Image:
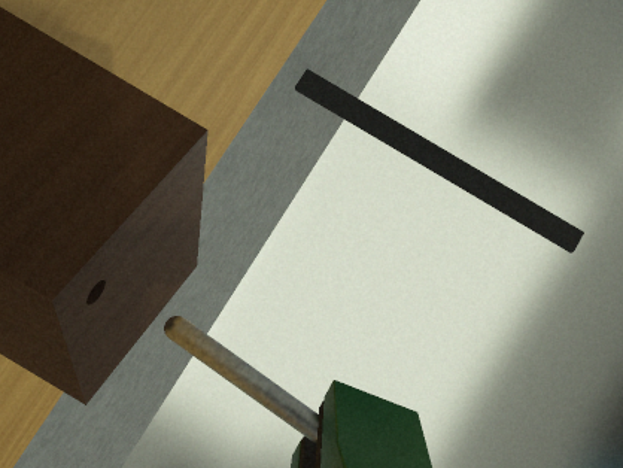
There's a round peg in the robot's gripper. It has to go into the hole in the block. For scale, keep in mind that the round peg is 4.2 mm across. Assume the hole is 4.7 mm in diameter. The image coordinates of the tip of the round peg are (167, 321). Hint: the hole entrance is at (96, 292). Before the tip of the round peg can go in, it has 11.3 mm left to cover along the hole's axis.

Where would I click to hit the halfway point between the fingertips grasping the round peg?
(354, 434)
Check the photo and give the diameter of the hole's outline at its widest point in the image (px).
30 px
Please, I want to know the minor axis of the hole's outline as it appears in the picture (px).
10 px
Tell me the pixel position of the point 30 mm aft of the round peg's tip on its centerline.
(314, 426)
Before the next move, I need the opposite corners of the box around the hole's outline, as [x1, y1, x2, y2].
[86, 279, 105, 305]
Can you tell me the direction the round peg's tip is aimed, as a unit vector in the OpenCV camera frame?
[-0.81, -0.59, -0.03]
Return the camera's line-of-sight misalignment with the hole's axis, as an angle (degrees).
70 degrees
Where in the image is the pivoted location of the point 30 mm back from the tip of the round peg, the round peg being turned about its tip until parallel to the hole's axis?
(322, 414)
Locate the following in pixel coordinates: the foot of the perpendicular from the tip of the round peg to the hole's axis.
(156, 328)
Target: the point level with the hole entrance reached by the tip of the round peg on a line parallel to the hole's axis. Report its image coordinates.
(108, 286)
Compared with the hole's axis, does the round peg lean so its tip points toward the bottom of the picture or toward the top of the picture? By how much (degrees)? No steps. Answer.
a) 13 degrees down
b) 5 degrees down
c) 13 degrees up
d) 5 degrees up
d
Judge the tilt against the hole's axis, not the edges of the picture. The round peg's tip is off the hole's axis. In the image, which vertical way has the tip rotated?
Up
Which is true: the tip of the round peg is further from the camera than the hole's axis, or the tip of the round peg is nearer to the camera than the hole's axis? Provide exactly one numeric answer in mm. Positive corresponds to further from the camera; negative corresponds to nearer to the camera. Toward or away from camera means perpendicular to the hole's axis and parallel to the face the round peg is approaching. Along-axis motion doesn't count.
3.2
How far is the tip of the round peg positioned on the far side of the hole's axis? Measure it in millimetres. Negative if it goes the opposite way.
3.2
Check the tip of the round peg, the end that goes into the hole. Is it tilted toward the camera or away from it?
Toward the camera
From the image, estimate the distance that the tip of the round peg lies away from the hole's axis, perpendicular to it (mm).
3.7 mm
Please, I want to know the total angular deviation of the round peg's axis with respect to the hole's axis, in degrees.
6 degrees
